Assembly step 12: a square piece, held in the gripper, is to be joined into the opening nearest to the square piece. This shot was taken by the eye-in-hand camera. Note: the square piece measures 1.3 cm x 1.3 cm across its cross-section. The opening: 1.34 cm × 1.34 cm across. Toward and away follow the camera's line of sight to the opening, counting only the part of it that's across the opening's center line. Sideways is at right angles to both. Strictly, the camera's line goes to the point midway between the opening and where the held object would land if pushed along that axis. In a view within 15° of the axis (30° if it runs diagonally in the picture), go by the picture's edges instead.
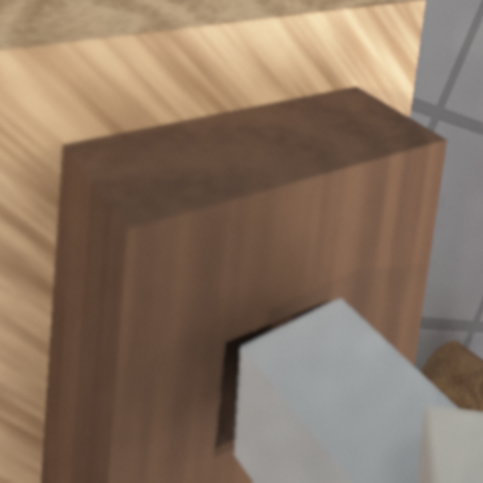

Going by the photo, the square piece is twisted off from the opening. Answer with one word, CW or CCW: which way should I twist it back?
CW
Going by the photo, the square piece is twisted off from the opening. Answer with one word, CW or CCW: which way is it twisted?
CCW
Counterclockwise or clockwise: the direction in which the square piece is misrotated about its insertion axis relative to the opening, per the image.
counterclockwise
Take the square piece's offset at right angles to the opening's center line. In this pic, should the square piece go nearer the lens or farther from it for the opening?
Farther
